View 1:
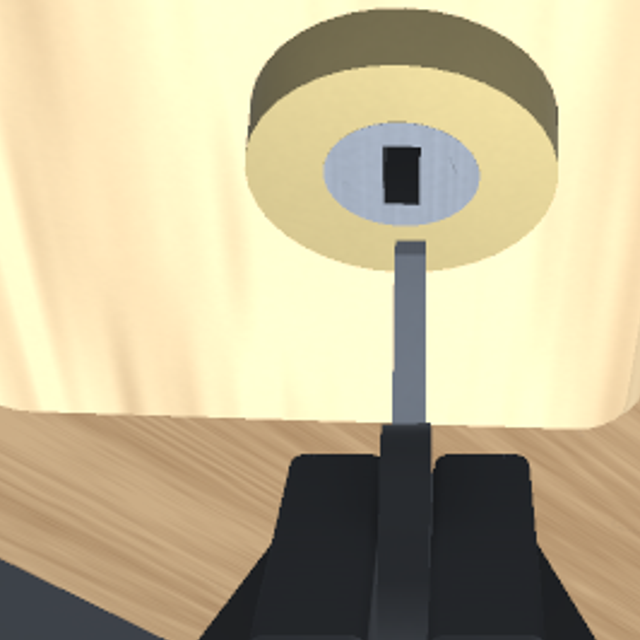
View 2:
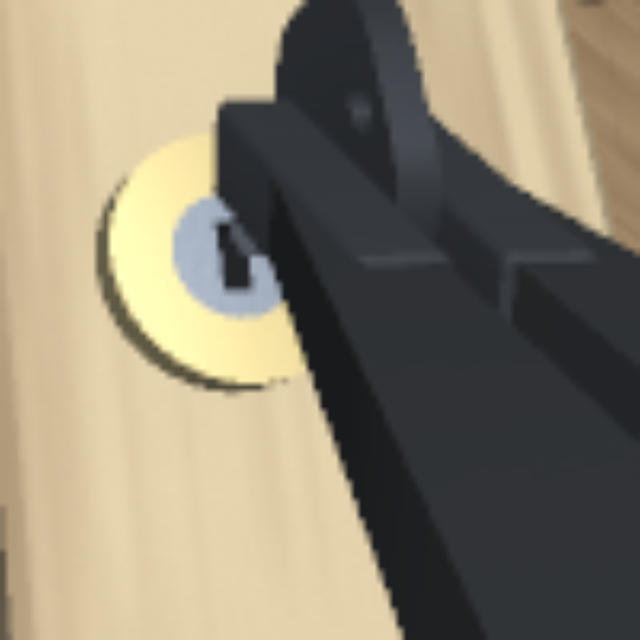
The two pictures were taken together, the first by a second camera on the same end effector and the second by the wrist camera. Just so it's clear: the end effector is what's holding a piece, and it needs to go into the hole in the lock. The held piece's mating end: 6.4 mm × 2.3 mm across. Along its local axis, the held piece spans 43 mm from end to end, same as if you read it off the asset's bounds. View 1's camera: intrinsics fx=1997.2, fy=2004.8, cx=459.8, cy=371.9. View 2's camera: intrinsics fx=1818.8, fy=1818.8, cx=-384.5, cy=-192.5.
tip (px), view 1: (411, 247)
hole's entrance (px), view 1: (401, 175)
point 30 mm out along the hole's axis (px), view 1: (385, 500)
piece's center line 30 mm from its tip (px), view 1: (408, 595)
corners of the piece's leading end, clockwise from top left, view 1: (395, 240), (425, 240), (426, 255), (396, 255)
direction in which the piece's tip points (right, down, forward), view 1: [-0.01, -0.84, 0.55]
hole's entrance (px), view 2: (233, 255)
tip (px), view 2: (242, 230)
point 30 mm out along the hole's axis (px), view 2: (343, 182)
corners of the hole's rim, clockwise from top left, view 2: (214, 220), (243, 220), (253, 290), (223, 290)
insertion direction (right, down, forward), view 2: [-0.01, 0.43, 0.90]
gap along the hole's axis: 6.4 mm
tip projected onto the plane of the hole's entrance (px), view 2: (222, 244)
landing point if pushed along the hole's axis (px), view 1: (413, 184)
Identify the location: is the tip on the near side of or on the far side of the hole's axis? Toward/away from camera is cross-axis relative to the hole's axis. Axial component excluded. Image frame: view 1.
far side
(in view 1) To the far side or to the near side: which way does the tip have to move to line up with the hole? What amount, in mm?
near side, 1.0 mm
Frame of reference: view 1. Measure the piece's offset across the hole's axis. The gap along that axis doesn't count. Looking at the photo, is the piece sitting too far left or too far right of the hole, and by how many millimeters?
Too far right, 1.0 mm
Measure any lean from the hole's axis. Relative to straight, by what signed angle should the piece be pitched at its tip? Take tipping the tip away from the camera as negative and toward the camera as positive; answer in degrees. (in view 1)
-2°
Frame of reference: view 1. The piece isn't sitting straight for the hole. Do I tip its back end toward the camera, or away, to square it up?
Toward
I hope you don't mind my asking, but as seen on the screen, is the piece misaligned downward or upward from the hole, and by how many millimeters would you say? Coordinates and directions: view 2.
Upward, 1.1 mm
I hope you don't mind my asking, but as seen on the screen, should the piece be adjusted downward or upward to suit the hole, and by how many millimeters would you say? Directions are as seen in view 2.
Downward, 1.1 mm
